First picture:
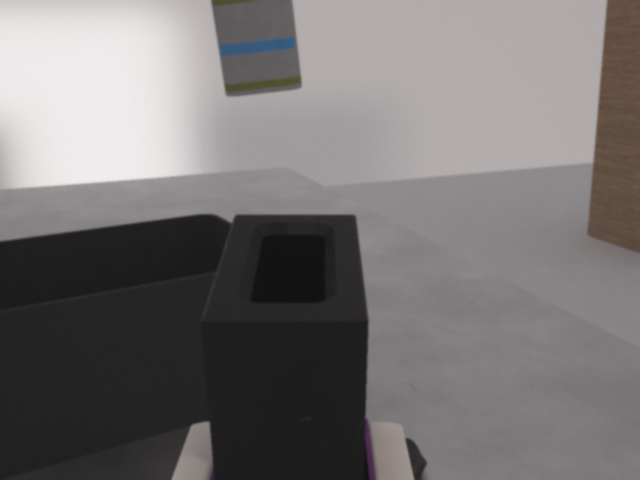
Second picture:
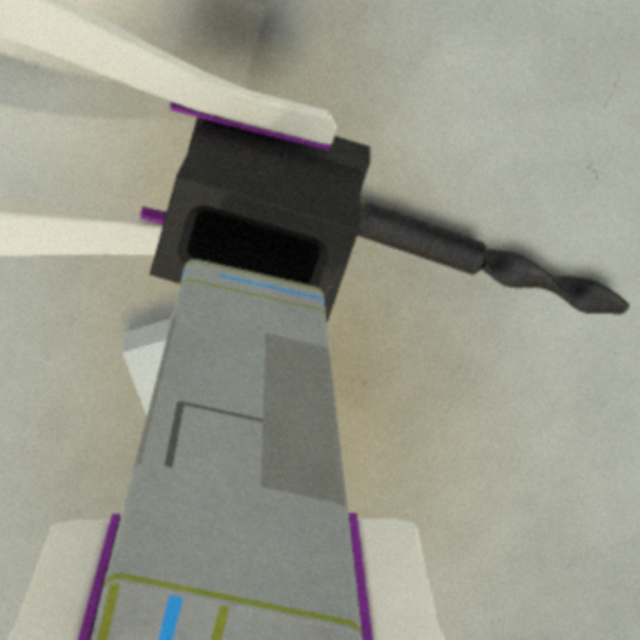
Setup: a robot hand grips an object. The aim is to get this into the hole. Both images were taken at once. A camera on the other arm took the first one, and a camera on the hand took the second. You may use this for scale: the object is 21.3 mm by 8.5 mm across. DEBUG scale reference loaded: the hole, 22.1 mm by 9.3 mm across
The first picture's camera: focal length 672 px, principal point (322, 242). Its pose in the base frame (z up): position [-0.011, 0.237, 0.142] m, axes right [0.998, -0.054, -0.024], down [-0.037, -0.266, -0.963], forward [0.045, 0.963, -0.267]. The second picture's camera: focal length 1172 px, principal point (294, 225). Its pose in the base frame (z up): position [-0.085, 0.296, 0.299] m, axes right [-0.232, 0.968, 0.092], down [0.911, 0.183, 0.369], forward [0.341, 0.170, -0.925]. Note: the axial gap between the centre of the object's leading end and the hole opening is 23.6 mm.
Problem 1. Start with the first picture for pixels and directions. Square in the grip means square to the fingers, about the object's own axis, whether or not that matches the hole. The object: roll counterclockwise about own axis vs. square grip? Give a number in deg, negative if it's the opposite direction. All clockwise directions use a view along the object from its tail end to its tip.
-14

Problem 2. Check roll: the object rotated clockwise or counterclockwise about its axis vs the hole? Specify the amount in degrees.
counterclockwise, 3°

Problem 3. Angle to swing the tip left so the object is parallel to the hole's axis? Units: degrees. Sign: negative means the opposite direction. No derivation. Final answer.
6

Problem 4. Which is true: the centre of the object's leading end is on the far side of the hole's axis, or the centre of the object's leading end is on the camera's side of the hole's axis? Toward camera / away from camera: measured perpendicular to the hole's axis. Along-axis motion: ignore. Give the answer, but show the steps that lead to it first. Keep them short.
The first picture: tip at (266, 79), hole at (290, 257)
The second picture: tip at (250, 299), hole at (252, 253)
Let g be the gap along the axis, d the offset away from the first picture's camera, and s the offset to the right in the first picture
s ≈ -2.5 mm
In the first picture it looks 21.9 mm out along the axis: 0.9 g + 0.43 d + 0.01 s = 21.9
In the second picture it looks 1.3 mm across the axis (right is positive): 1.0 d + 0.02 s = 1.3
Solving: g = 23.7 mm, d = 1.4 mm
Final answer: far side

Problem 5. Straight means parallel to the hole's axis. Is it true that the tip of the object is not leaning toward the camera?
No

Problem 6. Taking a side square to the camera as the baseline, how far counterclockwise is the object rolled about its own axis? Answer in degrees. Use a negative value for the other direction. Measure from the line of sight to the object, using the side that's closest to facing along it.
-3

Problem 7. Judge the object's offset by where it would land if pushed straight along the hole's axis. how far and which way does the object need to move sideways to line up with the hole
2.5 mm right

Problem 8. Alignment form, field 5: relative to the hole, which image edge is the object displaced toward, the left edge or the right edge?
Left edge
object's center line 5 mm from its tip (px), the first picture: (260, 37)
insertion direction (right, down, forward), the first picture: [0.00, 0.91, 0.41]
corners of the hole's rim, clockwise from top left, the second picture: (197, 210), (322, 248), (306, 295), (183, 258)
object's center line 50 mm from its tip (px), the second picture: (239, 449)
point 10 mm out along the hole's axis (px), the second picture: (246, 276)
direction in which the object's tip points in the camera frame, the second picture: [-0.01, -0.27, 0.96]
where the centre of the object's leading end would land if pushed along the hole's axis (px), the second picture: (263, 242)
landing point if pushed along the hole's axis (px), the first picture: (272, 253)
